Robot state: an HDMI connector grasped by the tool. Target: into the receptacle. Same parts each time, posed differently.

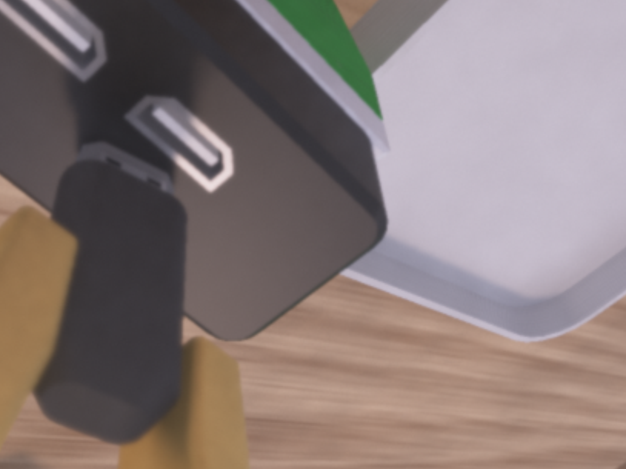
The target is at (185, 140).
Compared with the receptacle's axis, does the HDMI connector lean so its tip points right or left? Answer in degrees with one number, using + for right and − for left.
-0.8
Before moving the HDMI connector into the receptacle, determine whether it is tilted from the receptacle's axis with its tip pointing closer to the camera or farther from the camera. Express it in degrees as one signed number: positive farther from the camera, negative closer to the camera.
1.0
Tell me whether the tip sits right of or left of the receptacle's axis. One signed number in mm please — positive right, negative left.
-7.3
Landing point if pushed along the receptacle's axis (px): (128, 167)
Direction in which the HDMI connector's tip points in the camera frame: [-0.07, -0.63, 0.77]

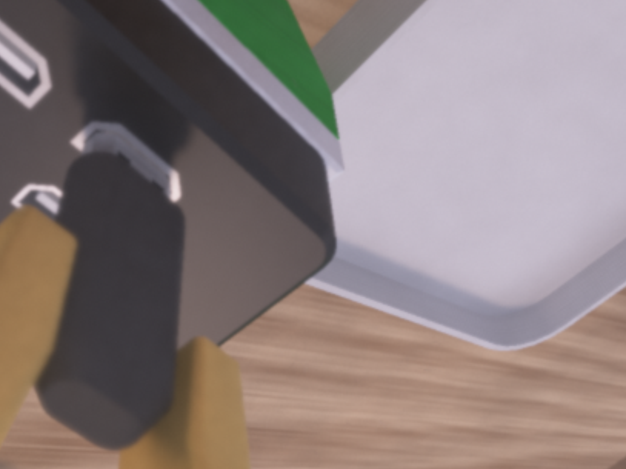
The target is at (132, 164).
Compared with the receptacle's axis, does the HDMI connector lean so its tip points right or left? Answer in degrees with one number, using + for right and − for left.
0.0
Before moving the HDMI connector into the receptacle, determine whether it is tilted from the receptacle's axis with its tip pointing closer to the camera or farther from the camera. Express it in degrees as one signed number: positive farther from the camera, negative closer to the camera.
0.0
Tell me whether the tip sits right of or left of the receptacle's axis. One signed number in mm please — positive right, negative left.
0.0
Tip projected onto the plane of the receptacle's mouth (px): (132, 164)
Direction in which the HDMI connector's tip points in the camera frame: [-0.05, -0.64, 0.77]

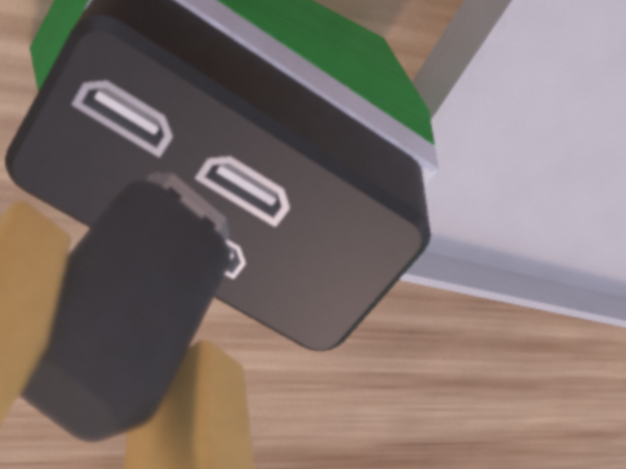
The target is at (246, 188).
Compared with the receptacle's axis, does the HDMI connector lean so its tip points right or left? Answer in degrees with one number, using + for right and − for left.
8.1
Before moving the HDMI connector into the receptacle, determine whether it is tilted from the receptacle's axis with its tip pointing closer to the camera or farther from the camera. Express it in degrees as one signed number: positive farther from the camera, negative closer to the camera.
3.5
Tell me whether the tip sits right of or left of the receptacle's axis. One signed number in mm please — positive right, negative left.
-7.9
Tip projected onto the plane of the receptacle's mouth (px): (211, 128)
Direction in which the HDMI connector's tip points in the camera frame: [0.16, -0.51, 0.85]

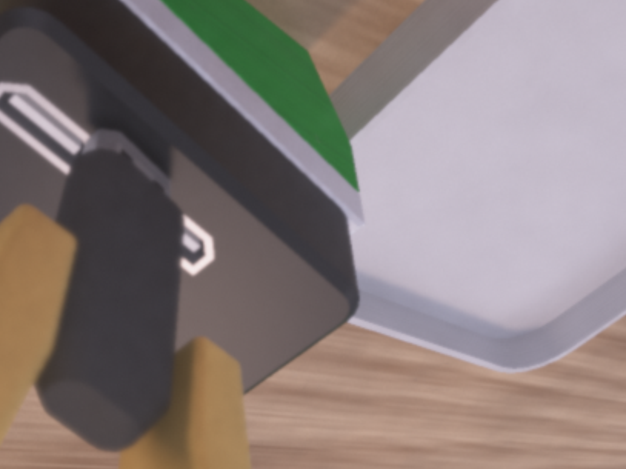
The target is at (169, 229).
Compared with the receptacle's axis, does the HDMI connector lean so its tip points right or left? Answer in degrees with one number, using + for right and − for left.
0.1
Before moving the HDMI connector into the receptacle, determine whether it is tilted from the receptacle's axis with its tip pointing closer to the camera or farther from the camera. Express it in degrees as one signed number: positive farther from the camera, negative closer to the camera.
-0.3
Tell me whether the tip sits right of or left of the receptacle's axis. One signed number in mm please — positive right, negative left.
-6.3
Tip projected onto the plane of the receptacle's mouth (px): (134, 158)
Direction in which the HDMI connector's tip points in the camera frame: [-0.05, -0.65, 0.76]

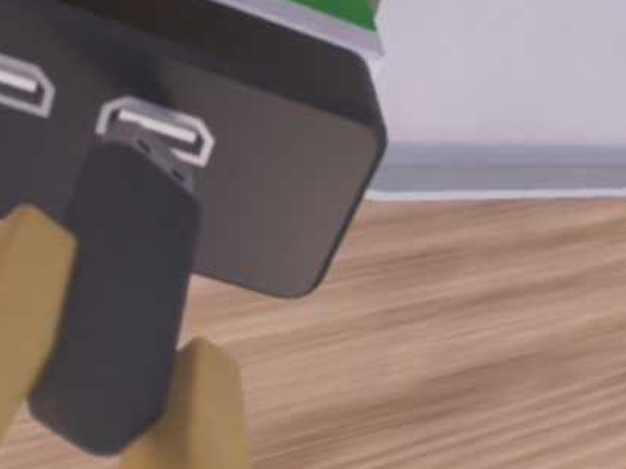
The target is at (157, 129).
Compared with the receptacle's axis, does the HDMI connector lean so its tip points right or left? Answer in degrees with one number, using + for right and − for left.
5.0
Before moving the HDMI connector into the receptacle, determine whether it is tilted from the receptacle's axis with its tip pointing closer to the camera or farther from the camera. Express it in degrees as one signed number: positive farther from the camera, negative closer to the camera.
-6.5
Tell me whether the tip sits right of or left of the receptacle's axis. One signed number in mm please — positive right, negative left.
0.0
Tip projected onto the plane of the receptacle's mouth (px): (157, 128)
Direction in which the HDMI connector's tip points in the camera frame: [0.04, -0.69, 0.72]

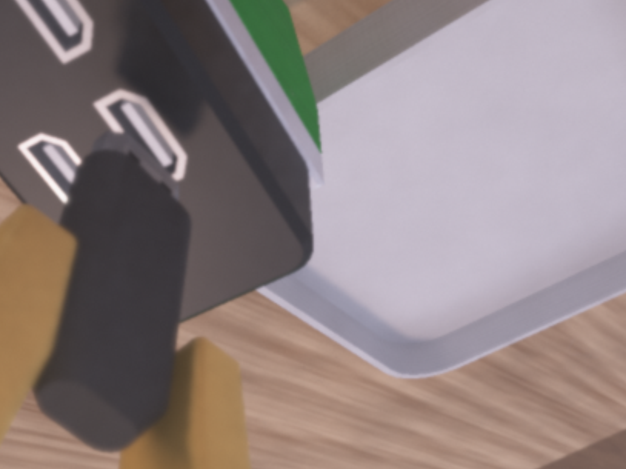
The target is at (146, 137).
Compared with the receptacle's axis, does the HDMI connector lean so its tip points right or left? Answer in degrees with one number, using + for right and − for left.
1.0
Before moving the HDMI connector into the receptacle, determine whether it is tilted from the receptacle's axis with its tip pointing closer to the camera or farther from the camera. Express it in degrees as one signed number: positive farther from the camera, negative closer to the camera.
0.2
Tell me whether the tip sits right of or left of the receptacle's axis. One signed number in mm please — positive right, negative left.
0.1
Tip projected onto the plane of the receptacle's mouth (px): (147, 138)
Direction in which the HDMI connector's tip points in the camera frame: [-0.01, -0.64, 0.76]
